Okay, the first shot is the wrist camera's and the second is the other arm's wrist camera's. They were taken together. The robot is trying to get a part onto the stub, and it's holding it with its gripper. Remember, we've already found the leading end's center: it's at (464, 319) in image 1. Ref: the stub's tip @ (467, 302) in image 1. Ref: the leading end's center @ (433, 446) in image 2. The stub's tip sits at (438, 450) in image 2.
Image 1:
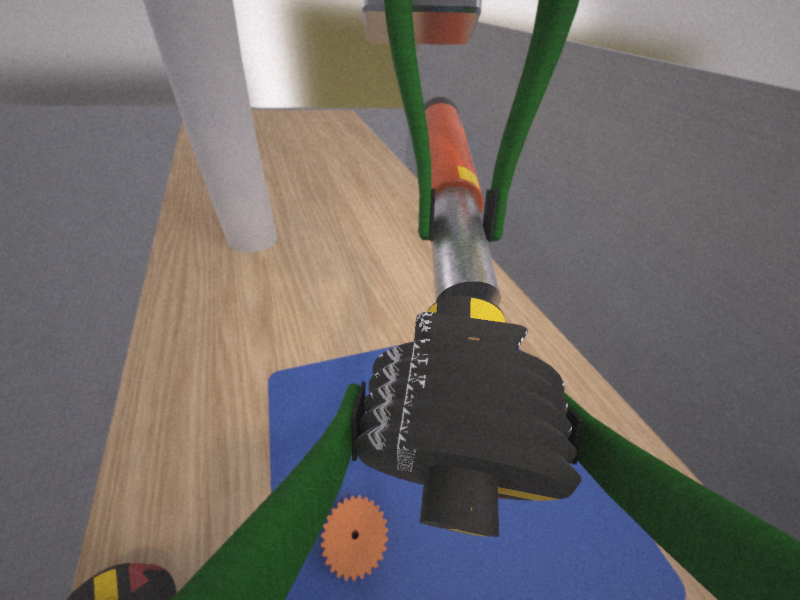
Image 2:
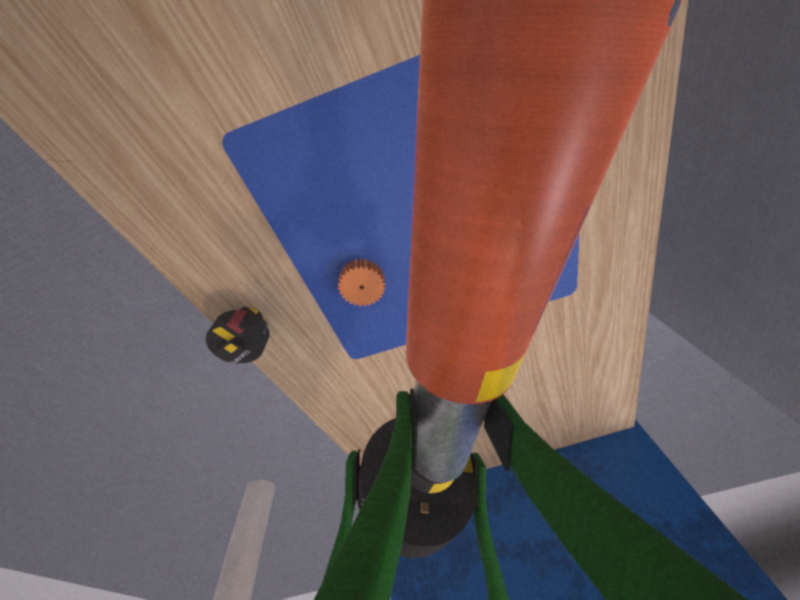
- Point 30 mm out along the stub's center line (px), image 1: (480, 380)
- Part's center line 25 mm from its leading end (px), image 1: (461, 383)
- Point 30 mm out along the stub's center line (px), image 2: (431, 478)
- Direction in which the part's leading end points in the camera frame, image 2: [0.17, -0.76, -0.62]
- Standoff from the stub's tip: 5 mm
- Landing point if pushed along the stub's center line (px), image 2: (434, 440)
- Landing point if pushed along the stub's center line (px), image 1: (462, 308)
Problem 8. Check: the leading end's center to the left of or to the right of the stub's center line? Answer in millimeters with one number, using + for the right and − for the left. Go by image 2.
-2
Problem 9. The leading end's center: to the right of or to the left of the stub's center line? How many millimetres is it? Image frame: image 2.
2 mm left
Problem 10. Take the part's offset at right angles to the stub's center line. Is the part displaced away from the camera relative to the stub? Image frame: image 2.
Yes
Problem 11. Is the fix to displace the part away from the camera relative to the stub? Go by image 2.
No
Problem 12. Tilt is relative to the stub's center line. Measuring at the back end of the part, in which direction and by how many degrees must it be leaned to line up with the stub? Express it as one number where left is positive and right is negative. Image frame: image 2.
-9°
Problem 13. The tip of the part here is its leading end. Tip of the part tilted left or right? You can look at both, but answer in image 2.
Right
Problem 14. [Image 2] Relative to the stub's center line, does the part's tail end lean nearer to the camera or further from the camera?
Nearer
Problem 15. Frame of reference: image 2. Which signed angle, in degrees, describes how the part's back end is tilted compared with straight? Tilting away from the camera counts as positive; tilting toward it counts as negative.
-3°
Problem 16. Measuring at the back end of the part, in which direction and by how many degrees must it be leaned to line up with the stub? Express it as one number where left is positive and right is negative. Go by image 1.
-9°
